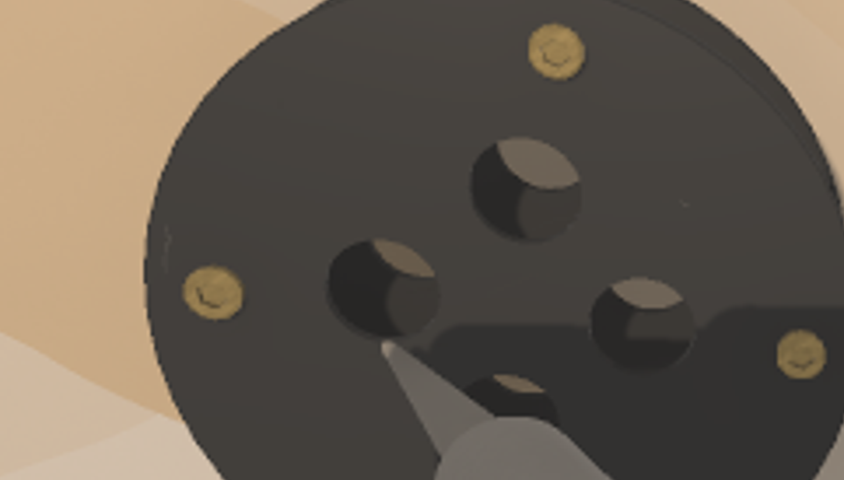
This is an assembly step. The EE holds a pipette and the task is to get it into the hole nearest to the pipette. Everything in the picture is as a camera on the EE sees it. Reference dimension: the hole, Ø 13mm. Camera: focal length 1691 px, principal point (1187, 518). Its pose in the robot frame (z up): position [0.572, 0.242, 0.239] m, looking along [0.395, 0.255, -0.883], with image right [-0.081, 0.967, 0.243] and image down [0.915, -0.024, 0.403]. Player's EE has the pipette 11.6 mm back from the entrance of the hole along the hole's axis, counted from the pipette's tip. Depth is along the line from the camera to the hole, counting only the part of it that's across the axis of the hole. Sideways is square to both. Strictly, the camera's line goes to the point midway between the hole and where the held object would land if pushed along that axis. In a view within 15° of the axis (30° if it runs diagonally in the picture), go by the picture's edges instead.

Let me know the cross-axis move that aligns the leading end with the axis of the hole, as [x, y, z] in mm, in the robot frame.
[-3.4, -2.2, 0.0]
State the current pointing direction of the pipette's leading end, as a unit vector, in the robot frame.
[0.04, -0.36, -0.93]
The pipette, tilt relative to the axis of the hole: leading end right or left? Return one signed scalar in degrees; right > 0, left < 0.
-17
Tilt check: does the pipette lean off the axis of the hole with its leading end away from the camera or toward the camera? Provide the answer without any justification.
Away
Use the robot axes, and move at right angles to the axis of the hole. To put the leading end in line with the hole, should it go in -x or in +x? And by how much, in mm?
-x, 3.4 mm
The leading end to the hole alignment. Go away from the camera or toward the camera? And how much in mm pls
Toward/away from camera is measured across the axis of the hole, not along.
Toward, 1.7 mm
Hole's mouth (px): (382, 291)
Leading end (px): (388, 347)
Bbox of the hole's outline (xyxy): [324, 240, 440, 342]
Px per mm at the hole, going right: 9.0
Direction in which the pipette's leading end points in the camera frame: [-0.58, -0.33, 0.75]
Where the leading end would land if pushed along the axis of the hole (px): (405, 318)
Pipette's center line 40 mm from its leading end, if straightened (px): (317, 477)
